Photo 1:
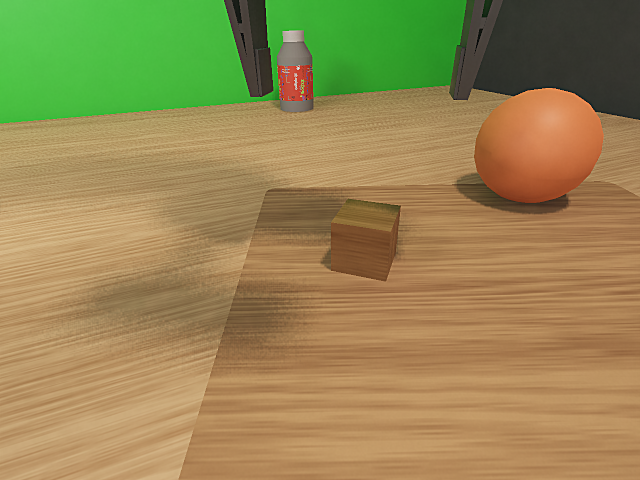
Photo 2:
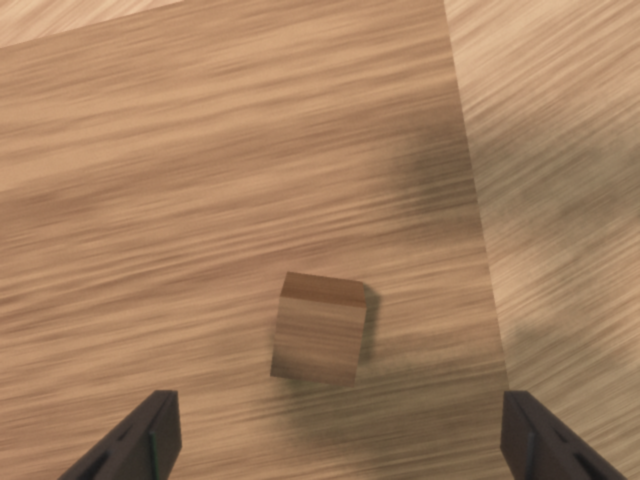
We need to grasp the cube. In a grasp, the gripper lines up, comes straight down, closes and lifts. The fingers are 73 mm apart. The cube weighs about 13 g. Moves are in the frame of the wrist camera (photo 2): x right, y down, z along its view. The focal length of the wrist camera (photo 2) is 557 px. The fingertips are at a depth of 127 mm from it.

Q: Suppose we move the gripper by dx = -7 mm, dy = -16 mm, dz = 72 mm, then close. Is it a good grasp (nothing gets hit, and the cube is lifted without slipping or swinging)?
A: Yes

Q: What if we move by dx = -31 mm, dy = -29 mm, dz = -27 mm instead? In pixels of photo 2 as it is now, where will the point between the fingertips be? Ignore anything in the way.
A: (170, 304)

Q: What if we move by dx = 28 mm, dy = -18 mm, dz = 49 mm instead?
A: (421, 313)
